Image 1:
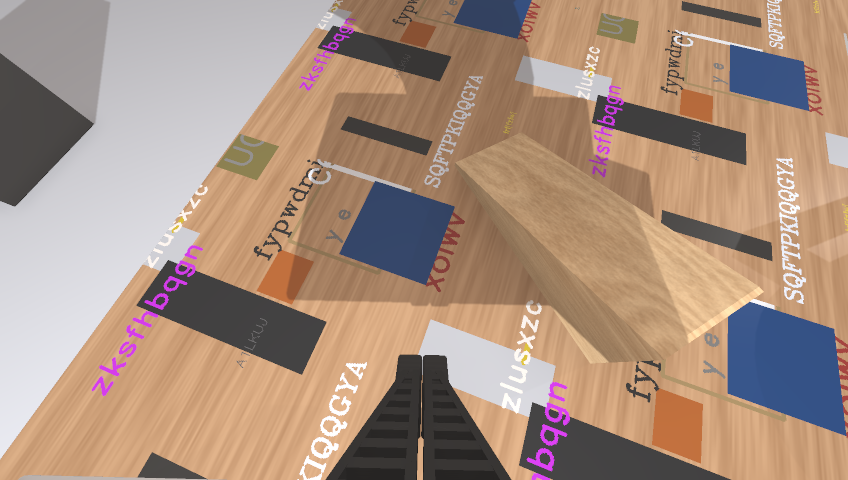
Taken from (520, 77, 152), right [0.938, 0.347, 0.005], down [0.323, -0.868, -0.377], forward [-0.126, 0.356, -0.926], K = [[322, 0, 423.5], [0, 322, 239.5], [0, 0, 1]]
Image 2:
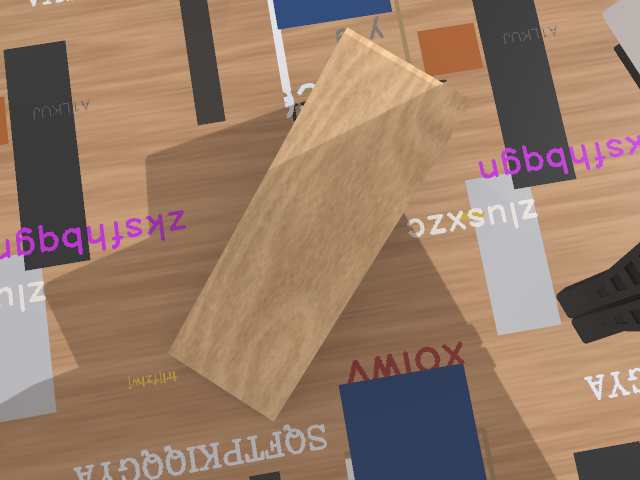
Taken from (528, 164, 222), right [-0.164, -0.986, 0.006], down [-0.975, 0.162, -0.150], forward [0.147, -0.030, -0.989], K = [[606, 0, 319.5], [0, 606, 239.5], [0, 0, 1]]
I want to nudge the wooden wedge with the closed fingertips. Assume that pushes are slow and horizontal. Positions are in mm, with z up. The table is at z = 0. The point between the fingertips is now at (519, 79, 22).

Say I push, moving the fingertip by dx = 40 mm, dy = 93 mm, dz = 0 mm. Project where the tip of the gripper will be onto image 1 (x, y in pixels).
(573, 196)

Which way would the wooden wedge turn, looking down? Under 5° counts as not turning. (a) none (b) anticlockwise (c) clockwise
c

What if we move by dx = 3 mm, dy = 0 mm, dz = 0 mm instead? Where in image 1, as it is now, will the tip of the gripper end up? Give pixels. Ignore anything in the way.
(429, 367)

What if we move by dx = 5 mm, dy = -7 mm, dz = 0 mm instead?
(427, 388)

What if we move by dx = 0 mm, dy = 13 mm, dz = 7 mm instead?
(434, 330)
